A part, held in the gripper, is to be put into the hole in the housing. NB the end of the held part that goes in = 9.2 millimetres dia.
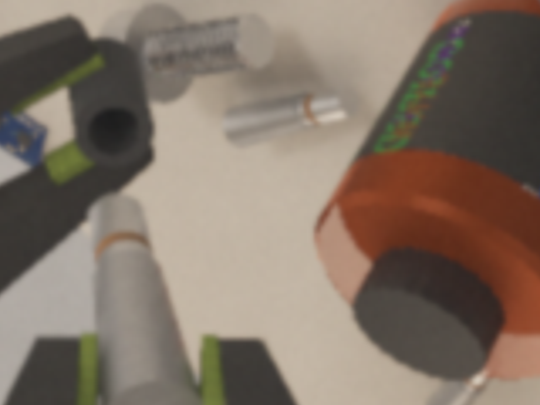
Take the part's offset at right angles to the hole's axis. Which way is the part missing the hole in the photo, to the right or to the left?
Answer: It's missing it to the left.
